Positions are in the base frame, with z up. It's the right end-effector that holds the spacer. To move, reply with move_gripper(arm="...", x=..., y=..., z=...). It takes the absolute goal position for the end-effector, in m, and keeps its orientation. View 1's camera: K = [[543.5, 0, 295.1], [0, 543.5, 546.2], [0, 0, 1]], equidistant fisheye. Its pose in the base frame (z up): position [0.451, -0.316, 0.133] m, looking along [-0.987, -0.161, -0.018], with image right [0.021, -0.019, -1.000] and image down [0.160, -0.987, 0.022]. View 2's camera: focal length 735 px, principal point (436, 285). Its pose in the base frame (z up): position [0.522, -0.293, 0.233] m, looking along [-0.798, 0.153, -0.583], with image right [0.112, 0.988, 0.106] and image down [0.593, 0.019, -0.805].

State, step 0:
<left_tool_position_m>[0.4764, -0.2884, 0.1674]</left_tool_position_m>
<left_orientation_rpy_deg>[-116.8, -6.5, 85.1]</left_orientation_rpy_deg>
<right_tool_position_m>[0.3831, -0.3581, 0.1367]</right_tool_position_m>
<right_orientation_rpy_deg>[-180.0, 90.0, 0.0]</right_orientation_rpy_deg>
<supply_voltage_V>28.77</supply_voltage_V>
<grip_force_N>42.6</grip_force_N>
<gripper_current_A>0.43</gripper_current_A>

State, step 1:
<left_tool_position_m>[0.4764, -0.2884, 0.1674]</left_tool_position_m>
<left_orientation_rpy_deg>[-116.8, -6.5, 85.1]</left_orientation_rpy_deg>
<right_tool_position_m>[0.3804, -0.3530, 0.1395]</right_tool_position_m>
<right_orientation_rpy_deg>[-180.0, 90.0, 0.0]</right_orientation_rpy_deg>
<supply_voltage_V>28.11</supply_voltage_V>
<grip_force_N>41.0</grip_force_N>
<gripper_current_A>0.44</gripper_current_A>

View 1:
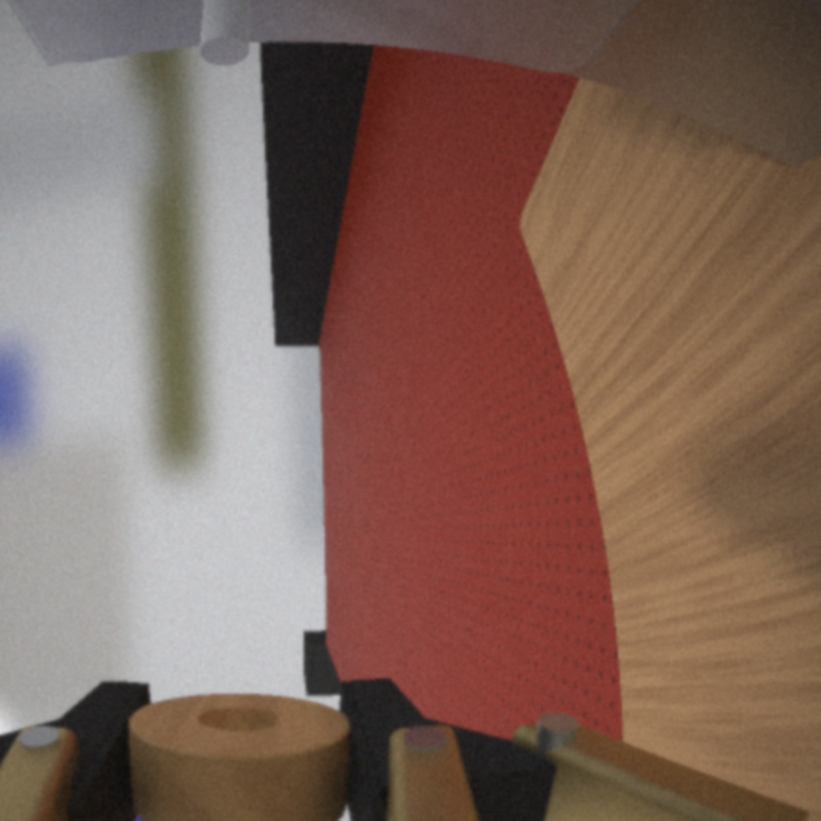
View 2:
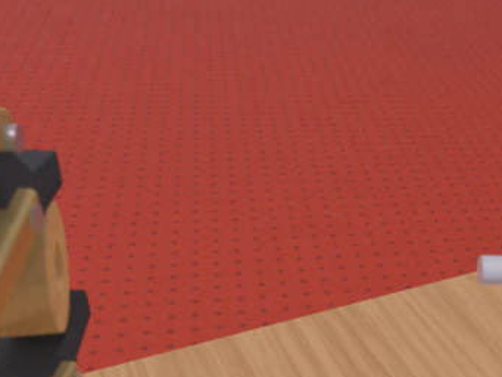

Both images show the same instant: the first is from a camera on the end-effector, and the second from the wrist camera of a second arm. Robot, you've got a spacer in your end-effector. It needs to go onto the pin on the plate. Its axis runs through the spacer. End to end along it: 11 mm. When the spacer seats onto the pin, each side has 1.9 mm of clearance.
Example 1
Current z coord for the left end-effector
0.1674 m

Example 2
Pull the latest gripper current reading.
0.44 A

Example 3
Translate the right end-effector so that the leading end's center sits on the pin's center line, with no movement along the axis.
move_gripper(arm="right", x=0.3796, y=-0.3530, z=0.1405)

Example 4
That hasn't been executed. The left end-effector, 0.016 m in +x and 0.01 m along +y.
move_gripper(arm="left", x=0.4924, y=-0.2784, z=0.1674)
